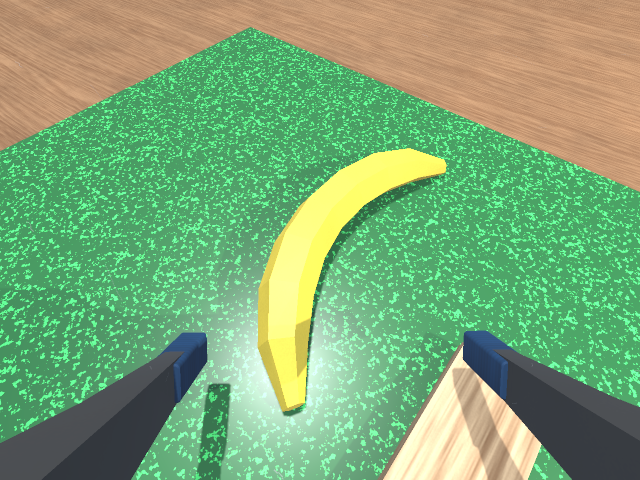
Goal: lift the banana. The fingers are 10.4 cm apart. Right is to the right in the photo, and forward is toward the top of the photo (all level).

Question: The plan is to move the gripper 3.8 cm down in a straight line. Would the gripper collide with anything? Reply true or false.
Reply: true
